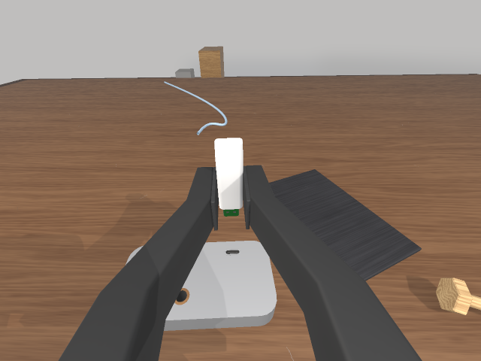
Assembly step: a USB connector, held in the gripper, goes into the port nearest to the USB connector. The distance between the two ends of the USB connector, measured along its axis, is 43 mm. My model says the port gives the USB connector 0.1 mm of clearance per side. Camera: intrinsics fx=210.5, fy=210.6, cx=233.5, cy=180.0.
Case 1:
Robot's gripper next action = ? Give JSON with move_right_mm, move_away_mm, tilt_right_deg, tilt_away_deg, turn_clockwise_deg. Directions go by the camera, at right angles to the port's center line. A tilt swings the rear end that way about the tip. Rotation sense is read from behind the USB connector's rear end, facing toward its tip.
{"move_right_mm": 0.0, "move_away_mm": 0.0, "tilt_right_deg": 0, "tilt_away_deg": 0, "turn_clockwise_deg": 0}
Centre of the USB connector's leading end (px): [231, 214]
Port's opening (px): [232, 252]
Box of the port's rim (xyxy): [225, 249, 239, 254]
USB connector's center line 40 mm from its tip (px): [228, 147]
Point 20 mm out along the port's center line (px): [231, 231]
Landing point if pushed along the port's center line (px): [232, 251]
